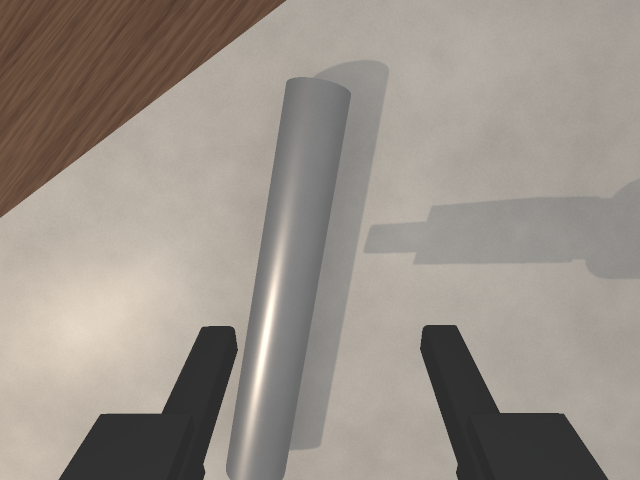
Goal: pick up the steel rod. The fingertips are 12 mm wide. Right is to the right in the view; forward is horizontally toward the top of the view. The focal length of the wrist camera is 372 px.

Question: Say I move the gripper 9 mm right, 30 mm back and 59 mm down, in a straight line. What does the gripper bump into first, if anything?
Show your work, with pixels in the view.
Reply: Path of the gripper's tip: (328, 337) to (344, 353)
Height above the table: 67 mm to 8 mm
After 42 mm, a finger hits the steel rod at (267, 357).
Answer: The steel rod

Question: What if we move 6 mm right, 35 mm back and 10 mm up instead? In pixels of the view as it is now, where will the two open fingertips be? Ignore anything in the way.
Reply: (249, 455) and (443, 455)

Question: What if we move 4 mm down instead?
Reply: (240, 334) and (417, 333)
